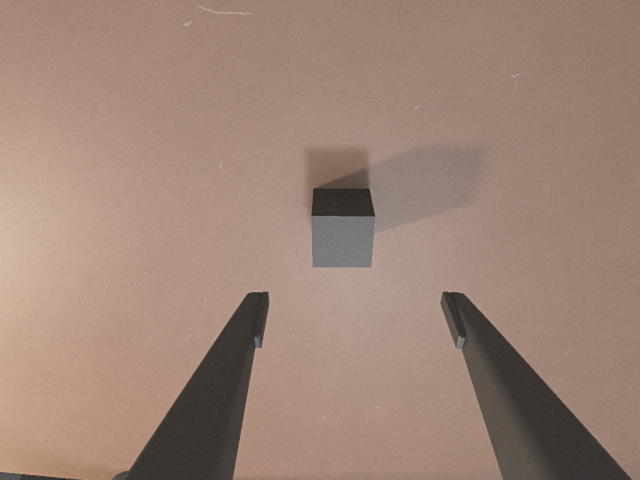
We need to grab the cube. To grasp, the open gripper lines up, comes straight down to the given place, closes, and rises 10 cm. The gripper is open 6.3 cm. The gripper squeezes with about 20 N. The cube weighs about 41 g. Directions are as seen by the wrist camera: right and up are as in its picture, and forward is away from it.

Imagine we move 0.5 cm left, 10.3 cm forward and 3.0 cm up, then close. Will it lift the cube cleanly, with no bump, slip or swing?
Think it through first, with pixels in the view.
Open fingertips: (282, 226) and (383, 226)
Their height above the table: 1.5 cm
Way in: clear.
The fingers overlap it by 2.0 cm from their tips.
Width at the pads: 3.5 cm
Once gripped, the pads press on it head-on.
Weight: about 41 g
Center of mass: (341, 227), 0.1 cm horizontally from the middle of where it's gripped
The pads can hold that.
Answer: Yes
